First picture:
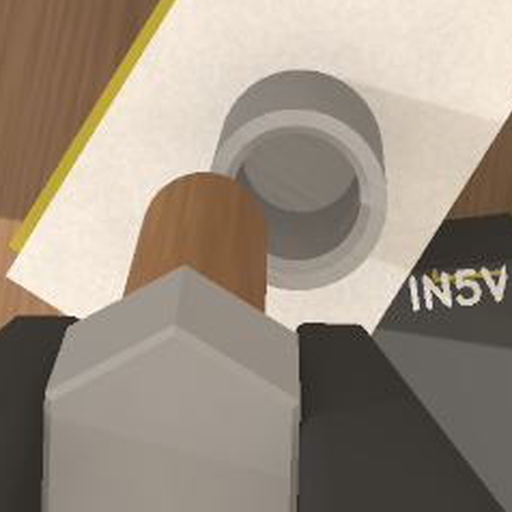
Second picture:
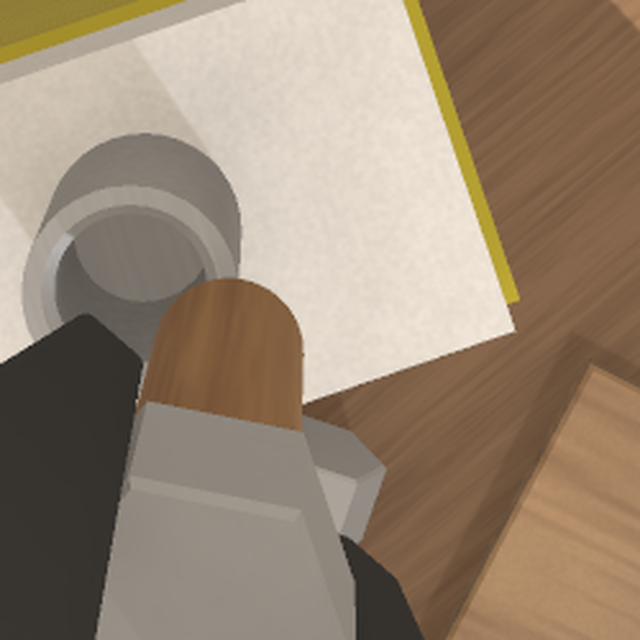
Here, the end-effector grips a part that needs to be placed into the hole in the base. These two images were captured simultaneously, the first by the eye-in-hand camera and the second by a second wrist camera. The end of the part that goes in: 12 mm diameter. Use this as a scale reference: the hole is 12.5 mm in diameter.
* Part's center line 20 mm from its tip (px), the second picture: [213, 454]
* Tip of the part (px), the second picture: [228, 352]

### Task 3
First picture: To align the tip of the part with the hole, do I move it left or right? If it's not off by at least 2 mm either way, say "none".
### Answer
Right

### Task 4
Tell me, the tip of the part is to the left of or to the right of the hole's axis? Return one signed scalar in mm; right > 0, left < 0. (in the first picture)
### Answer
-8
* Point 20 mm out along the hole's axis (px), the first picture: [289, 275]
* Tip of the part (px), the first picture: [204, 234]
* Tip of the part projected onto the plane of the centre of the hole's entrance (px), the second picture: [229, 336]

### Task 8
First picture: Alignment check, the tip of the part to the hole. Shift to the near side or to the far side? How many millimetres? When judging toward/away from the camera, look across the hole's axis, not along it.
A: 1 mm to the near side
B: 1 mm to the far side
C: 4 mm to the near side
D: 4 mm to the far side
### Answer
C

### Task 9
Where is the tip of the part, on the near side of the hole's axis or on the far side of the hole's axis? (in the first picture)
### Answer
Far side
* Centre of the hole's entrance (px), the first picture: [296, 199]

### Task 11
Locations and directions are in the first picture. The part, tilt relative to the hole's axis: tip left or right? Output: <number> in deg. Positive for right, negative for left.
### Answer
-2

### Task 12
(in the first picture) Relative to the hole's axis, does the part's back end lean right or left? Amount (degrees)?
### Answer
2 deg right
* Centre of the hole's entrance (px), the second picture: [130, 292]
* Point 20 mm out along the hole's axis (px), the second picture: [108, 390]
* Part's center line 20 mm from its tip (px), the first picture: [192, 318]
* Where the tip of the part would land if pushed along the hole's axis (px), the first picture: [207, 222]

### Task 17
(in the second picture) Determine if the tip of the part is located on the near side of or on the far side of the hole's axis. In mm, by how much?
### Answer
2 mm to the far side

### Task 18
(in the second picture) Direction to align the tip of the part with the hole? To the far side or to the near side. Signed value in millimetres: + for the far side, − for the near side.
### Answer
-2
